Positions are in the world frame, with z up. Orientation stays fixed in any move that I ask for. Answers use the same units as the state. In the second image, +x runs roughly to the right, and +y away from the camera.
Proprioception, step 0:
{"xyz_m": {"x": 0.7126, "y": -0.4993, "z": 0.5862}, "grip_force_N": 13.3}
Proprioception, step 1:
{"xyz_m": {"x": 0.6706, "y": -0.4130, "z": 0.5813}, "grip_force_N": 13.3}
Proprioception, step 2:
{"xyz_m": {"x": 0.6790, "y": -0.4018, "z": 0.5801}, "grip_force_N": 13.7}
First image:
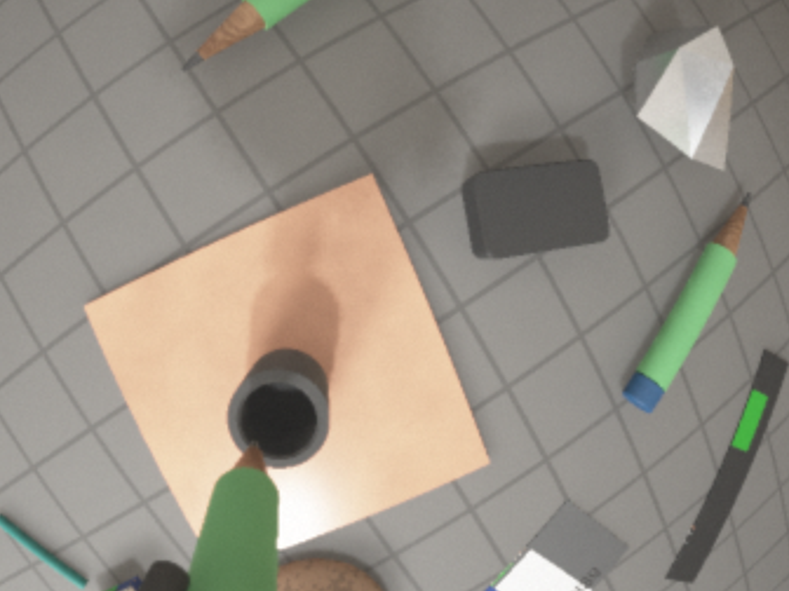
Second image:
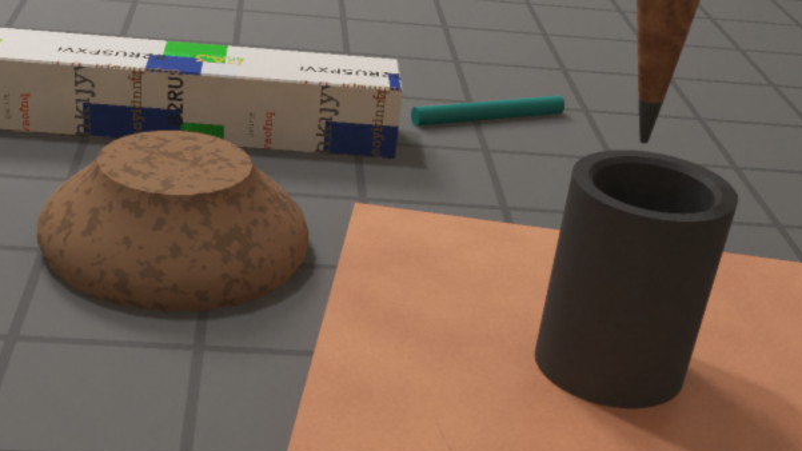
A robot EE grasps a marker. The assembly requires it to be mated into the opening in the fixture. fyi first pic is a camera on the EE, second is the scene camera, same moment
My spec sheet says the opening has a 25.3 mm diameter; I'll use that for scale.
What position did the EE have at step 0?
{"x": 0.7126, "y": -0.4993, "z": 0.5862}
